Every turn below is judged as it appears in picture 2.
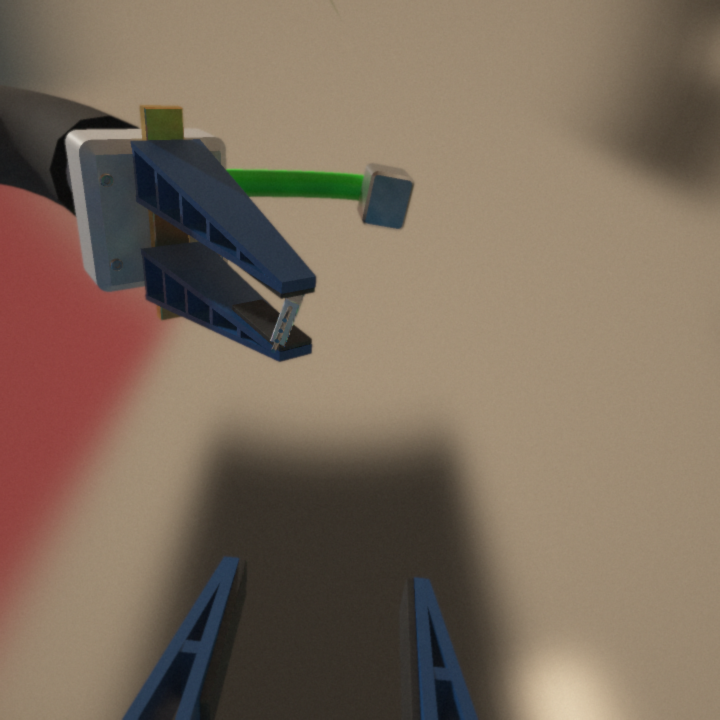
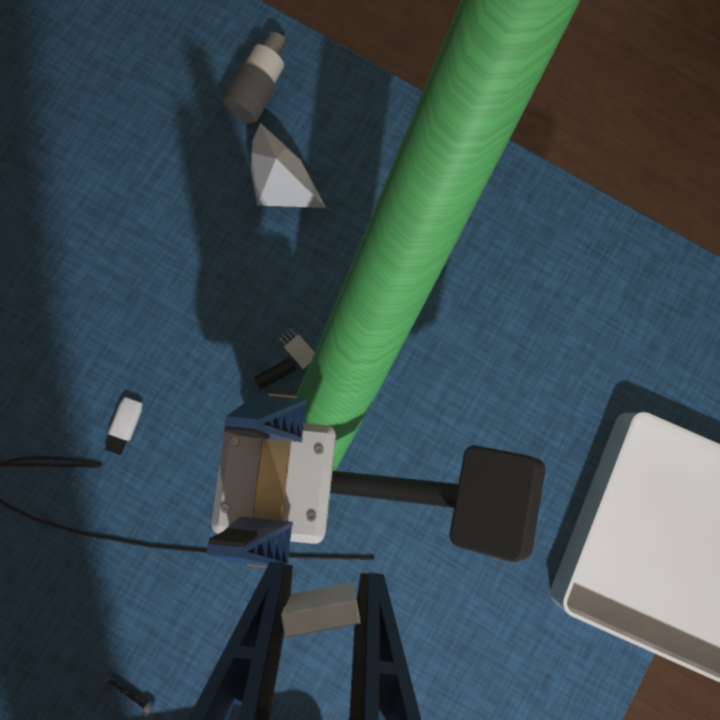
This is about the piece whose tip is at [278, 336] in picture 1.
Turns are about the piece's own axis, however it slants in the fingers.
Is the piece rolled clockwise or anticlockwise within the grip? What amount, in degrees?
Anticlockwise, 16°
